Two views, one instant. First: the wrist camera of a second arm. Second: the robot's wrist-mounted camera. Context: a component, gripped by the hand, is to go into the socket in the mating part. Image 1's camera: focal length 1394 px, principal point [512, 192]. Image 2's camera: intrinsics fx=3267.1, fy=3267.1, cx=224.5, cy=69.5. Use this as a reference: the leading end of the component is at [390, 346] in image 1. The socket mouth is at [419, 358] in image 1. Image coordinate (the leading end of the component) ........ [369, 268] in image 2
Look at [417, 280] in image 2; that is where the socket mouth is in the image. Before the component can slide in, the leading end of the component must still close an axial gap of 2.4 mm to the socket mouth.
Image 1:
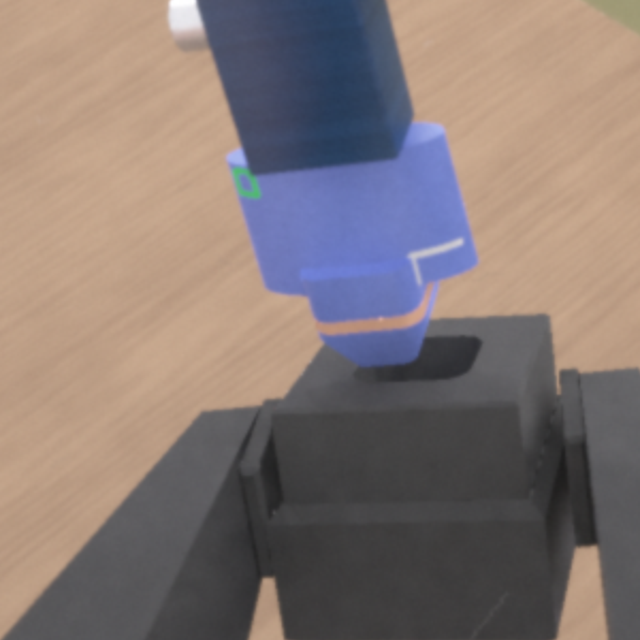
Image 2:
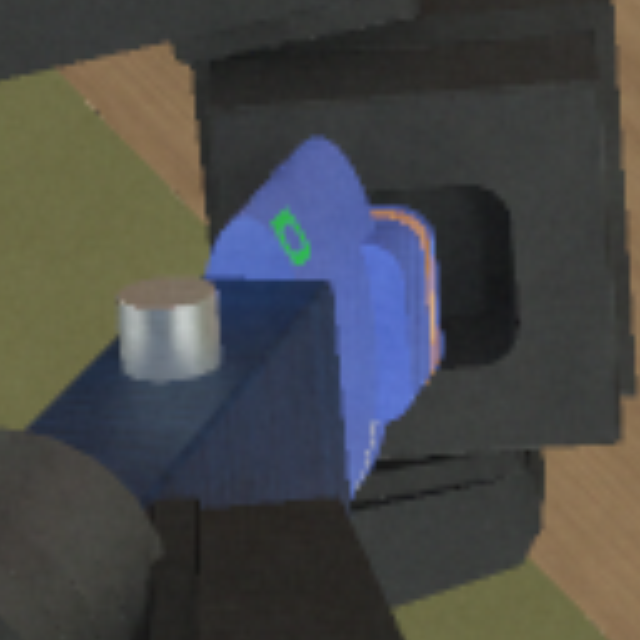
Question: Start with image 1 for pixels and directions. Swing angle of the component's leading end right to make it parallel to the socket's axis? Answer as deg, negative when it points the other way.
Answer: -7

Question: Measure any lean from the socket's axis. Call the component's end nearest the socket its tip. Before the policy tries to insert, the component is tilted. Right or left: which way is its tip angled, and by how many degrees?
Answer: Right, 7 degrees
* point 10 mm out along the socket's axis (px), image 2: [419, 345]

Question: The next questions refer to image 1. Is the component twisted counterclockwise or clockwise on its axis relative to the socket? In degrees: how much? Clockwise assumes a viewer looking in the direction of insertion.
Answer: 0°

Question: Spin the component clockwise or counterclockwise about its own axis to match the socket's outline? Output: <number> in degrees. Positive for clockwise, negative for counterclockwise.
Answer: 0
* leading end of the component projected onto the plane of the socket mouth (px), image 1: [393, 369]

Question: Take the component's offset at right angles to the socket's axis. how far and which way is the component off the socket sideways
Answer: 3 mm left

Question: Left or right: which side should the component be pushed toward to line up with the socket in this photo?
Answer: right
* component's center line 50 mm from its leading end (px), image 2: [77, 626]
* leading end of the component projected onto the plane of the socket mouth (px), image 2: [369, 253]
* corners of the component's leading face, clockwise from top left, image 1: [366, 330], [426, 324], [415, 362], [353, 367]
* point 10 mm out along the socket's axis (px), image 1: [407, 260]

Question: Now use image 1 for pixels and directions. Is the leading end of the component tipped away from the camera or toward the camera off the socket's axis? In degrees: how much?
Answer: away, 13°

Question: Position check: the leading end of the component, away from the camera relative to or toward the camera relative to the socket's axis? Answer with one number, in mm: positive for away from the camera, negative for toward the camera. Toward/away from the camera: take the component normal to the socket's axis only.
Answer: -2

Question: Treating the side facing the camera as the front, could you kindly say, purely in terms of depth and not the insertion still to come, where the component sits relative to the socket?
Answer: In front of it
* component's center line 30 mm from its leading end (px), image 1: [310, 60]

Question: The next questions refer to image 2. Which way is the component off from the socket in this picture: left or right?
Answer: left
